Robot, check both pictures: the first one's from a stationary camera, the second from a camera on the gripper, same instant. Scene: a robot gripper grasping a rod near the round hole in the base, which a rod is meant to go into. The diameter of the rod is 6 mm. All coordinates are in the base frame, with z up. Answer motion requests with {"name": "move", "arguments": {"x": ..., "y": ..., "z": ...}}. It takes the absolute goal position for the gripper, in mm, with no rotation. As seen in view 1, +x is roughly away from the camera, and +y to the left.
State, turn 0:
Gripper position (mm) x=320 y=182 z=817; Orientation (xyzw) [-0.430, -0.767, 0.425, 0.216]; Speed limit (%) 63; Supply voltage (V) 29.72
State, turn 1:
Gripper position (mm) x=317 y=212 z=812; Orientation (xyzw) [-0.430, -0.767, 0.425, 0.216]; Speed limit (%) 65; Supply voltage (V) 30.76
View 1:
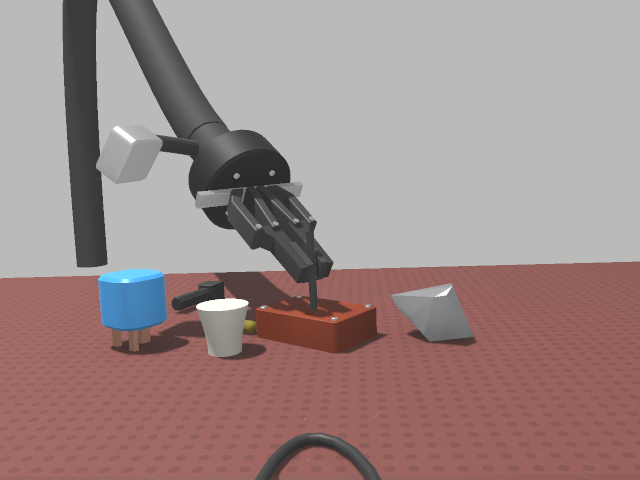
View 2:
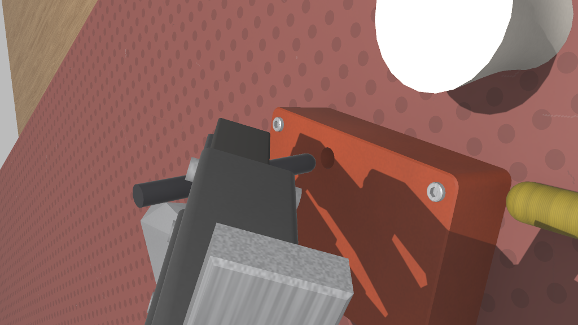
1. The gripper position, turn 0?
x=320 y=182 z=817
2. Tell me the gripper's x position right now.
317 mm
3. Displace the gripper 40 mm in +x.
{"name": "move", "arguments": {"x": 357, "y": 212, "z": 812}}
